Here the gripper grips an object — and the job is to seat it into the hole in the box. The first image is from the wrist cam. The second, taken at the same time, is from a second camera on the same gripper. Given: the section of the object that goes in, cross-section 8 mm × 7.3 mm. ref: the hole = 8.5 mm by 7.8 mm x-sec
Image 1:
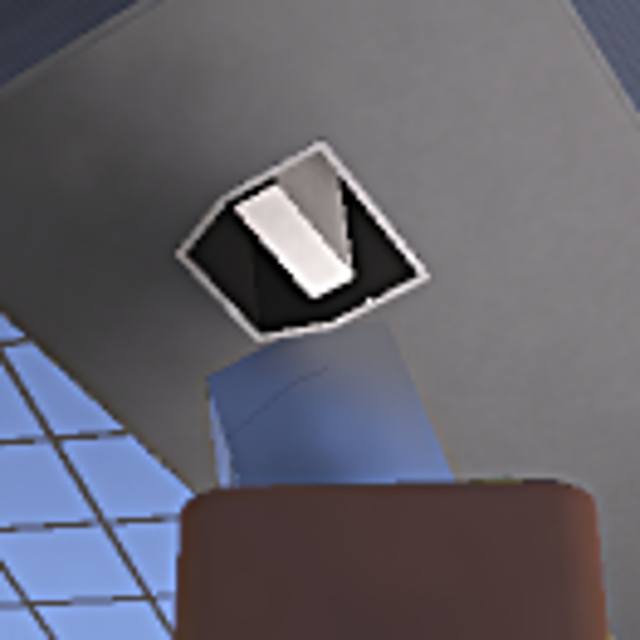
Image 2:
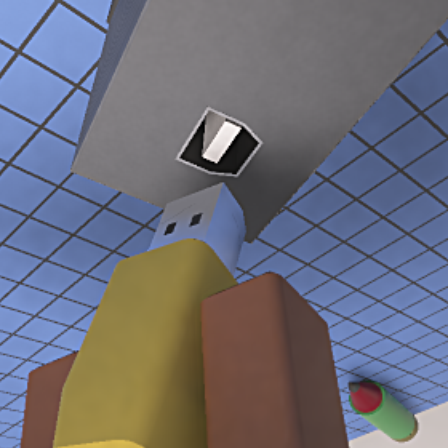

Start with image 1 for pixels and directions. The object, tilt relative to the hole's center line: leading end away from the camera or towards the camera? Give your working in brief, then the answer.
Leading end at (300, 412)
10 mm back along its center line: (360, 579)
If it were straight, that would be at (323, 603)
The difference has a component of 16.0 px towards the camera
At about 17.16 px/mm, that's 16.0 / 17.16 = 0.9 mm
Its back end leans asin(0.9 / 10) = 5° that way, so its leading end points away from the camera
So: away
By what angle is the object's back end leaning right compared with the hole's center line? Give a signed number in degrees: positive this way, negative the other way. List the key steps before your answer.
Leading end at (300, 412)
10 mm back along its center line: (360, 579)
If it were straight, that would be at (323, 603)
The difference has a component of 39.3 px right
At about 26.93 px/mm, that's 39.3 / 26.93 = 1.5 mm
Its back end leans asin(1.5 / 10) = 9° that way, so its leading end points left
So: 9
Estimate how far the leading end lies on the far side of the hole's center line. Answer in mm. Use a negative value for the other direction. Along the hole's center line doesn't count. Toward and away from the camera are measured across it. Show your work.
Image 1: leading end at (300, 412), hole at (296, 255)
Image 2: leading end at (211, 214), hole at (220, 147)
Let g be the gap along the axis, d the offset away from image 1's camera, and s the offset to the right in image 1
s ≈ -0.6 mm
In image 1 it looks 6.2 mm out along the axis: 0.66 g + 0.75 d = 6.2
In image 2 it looks 7.8 mm out along the axis: 0.64 g - 0.47 d - 0.61 s = 7.8
Solving: g = 10.7 mm, d = -1.2 mm
So: -1.2
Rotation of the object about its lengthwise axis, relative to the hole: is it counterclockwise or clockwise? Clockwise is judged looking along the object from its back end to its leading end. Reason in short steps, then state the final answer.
Across its leading end, its midline runs from (211, 429) to (388, 395)
Matched to the hole, that would run from (227, 461) to (375, 362)
So it's rolled about 30° clockwise
So: clockwise
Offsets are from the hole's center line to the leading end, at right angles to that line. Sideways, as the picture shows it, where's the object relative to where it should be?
Too far left
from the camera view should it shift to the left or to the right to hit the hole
to the right
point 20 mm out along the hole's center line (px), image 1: (340, 605)
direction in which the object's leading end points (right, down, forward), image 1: [-0.26, -0.71, 0.66]
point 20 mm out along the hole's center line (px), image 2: (212, 267)
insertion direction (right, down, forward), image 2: [0.09, -0.81, 0.58]
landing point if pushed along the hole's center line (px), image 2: (215, 154)
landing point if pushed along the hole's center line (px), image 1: (279, 235)
